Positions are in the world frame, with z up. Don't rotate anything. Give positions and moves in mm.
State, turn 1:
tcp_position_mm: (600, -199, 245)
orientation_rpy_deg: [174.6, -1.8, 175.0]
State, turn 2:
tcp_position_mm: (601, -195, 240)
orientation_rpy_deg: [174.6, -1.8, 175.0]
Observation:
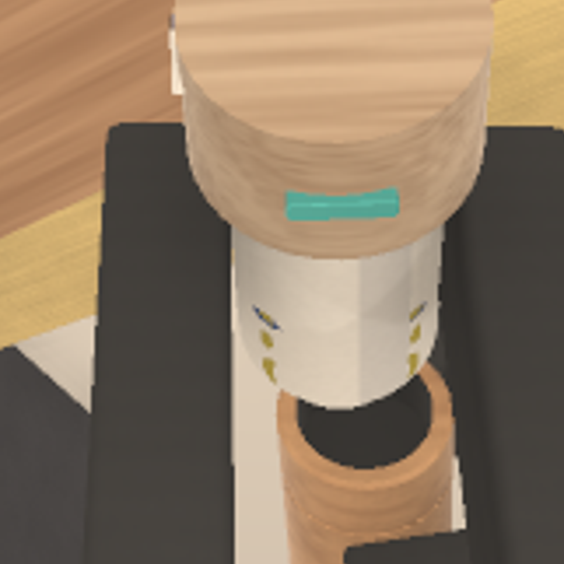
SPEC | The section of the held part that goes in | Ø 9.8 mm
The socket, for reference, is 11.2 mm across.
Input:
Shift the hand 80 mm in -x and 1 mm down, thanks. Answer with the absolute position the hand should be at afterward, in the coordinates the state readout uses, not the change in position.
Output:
(521, -195, 239)
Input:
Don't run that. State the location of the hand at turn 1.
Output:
(600, -199, 245)
